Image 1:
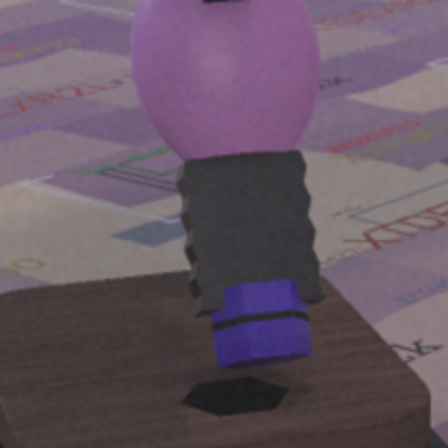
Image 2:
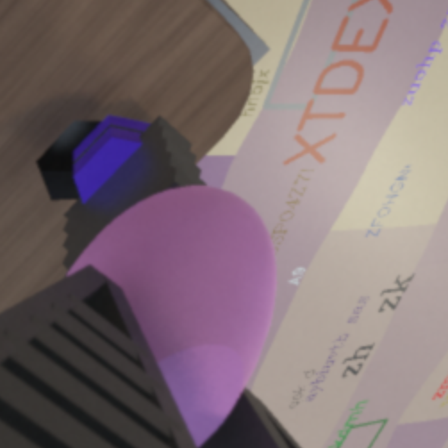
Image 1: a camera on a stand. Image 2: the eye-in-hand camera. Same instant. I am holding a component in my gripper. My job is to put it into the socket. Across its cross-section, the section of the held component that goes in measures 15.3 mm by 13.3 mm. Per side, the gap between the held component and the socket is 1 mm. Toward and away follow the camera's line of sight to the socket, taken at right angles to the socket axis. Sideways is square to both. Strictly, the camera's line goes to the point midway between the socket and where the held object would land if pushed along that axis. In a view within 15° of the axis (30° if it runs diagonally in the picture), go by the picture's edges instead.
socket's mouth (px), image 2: [88, 161]
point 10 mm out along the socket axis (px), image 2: [111, 201]
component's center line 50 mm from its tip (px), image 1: [225, 51]
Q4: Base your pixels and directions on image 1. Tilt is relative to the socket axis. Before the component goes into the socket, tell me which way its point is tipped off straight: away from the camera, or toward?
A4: Toward
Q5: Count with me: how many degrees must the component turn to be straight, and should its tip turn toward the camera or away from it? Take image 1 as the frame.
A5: 26 degrees, away from the camera.
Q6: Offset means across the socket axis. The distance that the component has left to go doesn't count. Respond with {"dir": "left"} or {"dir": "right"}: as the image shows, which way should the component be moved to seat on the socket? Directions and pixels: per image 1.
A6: {"dir": "left"}
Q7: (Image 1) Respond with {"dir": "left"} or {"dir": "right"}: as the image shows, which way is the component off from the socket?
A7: {"dir": "right"}
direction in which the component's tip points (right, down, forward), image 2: [-0.08, -0.40, 0.91]
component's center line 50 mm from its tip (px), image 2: [149, 325]
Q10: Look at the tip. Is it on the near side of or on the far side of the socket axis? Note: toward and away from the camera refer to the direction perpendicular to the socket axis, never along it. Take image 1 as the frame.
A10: far side
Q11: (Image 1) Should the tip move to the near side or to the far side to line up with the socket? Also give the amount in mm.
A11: near side, 1 mm
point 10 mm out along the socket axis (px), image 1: [233, 334]
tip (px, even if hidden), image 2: [123, 160]
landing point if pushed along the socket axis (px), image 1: [266, 392]
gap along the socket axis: 5 mm
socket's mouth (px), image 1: [235, 396]
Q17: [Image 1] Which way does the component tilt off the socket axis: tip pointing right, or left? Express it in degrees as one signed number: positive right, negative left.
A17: +6
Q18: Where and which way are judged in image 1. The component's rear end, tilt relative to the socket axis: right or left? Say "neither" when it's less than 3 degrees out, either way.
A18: left
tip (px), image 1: [265, 361]
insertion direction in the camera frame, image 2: [-0.39, -0.64, 0.66]
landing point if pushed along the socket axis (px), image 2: [111, 140]
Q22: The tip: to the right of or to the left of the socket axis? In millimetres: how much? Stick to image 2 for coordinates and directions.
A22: right, 5 mm
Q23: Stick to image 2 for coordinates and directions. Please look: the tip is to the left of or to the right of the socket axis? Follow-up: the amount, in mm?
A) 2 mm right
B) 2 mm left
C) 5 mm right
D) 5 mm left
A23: C
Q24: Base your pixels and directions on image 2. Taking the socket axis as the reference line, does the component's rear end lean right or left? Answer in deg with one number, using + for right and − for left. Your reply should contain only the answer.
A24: -8
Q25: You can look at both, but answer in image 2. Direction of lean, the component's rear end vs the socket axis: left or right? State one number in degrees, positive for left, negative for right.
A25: +8
